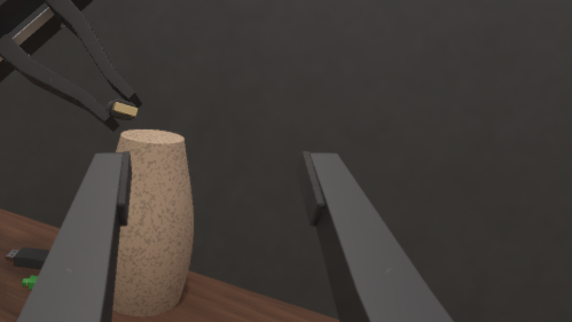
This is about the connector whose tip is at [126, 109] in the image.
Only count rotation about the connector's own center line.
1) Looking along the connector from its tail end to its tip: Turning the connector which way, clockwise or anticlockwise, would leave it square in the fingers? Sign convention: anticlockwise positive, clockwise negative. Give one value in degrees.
30

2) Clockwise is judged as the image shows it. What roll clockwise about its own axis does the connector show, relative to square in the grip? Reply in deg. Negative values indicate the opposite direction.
-30

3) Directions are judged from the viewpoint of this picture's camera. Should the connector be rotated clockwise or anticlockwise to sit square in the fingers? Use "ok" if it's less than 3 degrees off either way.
clockwise

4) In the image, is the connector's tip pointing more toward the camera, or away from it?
toward

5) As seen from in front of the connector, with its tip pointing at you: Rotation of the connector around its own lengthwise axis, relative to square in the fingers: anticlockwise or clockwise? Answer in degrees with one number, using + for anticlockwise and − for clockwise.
30
